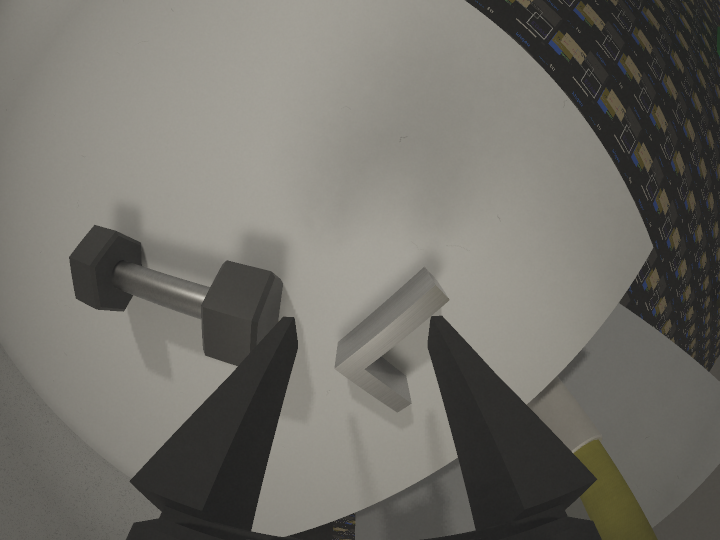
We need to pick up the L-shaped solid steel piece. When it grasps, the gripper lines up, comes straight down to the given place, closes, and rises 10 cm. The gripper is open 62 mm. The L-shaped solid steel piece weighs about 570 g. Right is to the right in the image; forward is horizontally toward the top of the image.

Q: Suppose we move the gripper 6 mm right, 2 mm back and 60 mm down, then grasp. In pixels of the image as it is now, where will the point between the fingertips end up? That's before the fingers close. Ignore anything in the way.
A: (371, 285)

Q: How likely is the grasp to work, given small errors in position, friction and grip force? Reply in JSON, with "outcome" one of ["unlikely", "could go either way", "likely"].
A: {"outcome": "unlikely"}

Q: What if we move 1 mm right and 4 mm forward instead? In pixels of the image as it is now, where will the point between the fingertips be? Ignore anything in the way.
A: (366, 324)

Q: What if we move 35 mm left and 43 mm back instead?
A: (299, 396)

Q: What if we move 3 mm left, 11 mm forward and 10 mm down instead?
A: (355, 301)

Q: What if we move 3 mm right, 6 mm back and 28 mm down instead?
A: (367, 315)
